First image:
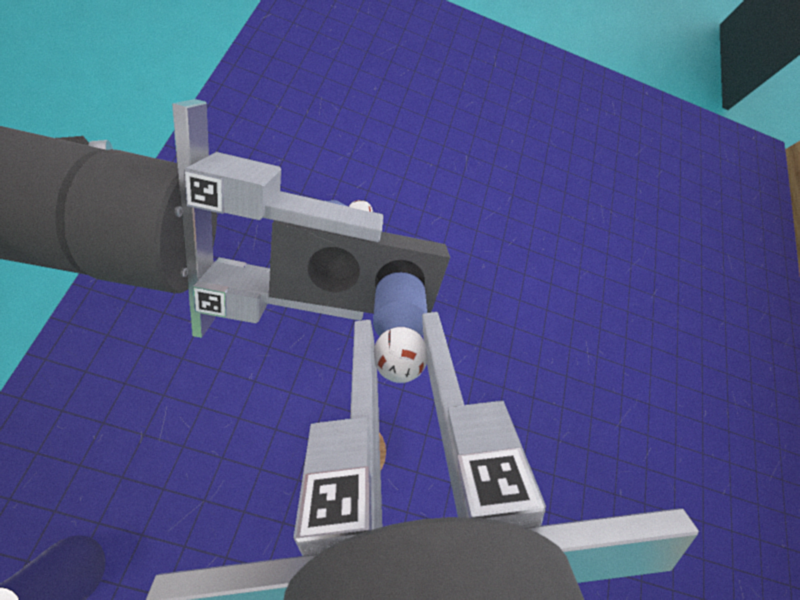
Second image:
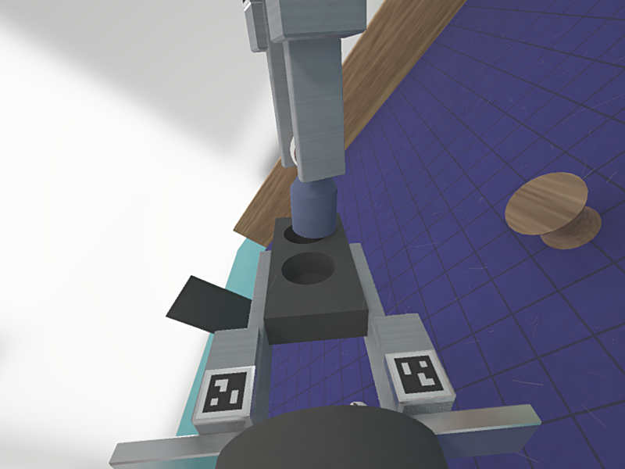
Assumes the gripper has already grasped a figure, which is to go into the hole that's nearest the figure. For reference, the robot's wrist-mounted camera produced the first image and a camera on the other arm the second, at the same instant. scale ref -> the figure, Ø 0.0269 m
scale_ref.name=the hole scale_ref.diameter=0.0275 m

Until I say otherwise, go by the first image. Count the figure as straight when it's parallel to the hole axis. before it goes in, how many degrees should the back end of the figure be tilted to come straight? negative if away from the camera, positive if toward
+2°

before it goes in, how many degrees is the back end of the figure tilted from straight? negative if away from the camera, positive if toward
-2°

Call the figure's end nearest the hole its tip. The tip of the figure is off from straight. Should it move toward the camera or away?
away

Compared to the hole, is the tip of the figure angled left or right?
Right.

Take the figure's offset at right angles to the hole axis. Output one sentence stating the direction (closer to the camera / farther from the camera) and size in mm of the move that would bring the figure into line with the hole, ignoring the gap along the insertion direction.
Move it 5.6 mm closer to the camera.
